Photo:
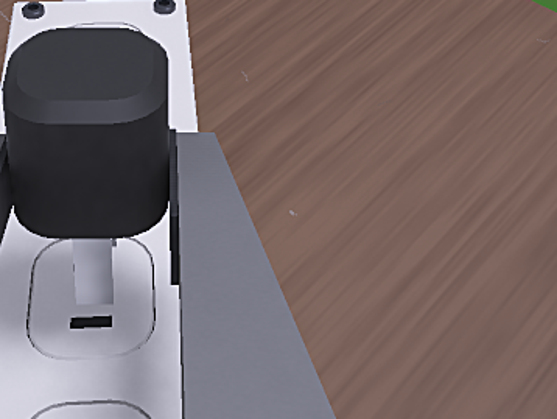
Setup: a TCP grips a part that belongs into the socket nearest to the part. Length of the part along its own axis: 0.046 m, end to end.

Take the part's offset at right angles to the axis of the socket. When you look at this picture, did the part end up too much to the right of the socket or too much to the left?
right

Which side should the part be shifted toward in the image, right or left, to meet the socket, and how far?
Left, 1.2 mm

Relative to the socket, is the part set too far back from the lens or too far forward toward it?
Too far forward toward the lens, 1.3 mm.

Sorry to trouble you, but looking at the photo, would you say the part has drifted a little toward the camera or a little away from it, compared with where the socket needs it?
toward
